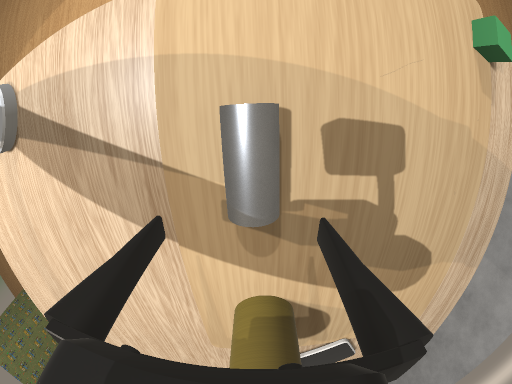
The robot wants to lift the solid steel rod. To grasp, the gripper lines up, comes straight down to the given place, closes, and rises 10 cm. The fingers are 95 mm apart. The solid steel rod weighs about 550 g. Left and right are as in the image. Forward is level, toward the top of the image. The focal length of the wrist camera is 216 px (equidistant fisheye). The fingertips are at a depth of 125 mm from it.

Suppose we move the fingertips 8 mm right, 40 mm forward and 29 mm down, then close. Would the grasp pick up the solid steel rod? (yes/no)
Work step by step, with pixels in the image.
Open fingertips: (182, 153) and (324, 153)
Their height above the table: 12 mm
Way in: clear.
The fingers overlap it by 23 mm from their tips.
Width at the pads: 35 mm
Once gripped, the pads press on it head-on.
Weight: about 550 g
Center of mass: (251, 162), 6 mm horizontally from the middle of where it's gripped
The pads can hold that.
Answer: yes
